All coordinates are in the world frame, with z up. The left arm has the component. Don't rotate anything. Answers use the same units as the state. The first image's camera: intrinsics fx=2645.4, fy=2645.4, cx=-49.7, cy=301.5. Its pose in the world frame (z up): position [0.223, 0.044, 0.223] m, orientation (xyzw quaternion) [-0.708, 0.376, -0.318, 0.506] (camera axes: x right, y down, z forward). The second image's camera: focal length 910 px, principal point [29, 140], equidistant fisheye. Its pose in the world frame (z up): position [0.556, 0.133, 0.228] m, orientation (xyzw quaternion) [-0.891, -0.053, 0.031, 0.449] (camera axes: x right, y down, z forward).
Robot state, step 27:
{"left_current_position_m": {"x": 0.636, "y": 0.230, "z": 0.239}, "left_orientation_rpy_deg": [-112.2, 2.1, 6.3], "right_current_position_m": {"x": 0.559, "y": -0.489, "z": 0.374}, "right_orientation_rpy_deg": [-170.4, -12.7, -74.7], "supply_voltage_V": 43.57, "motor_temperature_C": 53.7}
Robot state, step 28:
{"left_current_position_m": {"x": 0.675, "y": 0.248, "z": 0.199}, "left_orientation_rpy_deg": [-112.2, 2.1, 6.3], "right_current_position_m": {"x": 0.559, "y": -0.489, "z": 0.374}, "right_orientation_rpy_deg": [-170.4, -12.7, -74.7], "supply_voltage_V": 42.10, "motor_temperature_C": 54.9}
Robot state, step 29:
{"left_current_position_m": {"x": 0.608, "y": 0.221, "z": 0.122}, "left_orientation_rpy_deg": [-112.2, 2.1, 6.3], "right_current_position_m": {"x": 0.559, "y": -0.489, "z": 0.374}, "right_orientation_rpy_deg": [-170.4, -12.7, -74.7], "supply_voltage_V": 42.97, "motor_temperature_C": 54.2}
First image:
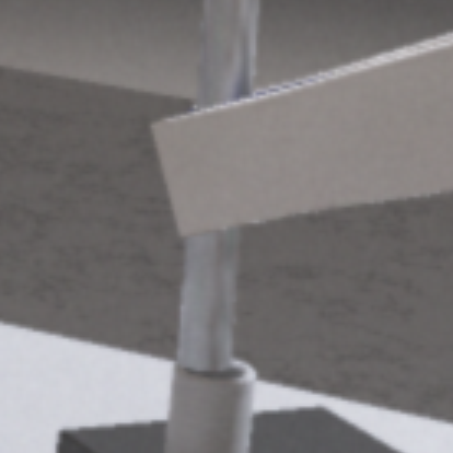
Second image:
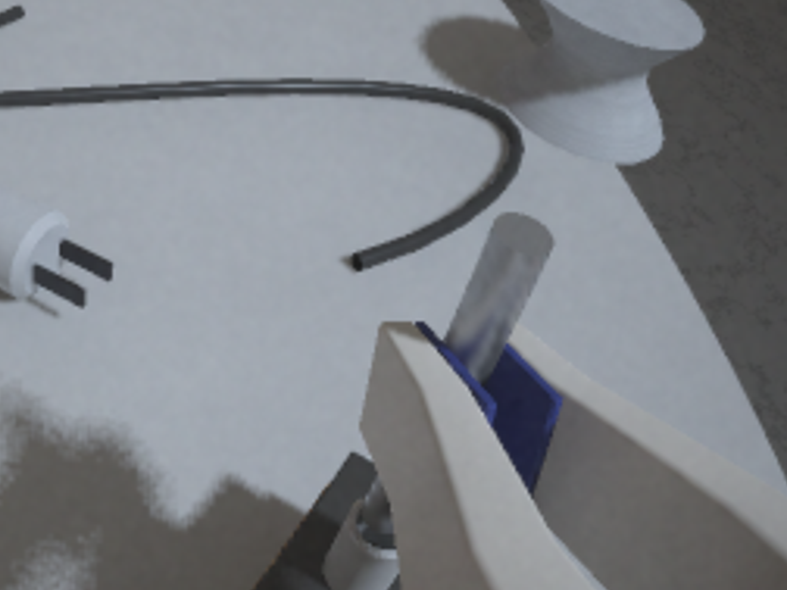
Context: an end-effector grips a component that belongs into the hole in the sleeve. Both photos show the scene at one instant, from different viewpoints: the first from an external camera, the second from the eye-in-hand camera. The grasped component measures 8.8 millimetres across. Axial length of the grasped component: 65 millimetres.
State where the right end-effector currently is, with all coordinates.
{"x": 0.559, "y": -0.489, "z": 0.374}

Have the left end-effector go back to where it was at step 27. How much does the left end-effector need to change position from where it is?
{"x": 0.028, "y": 0.009, "z": 0.117}
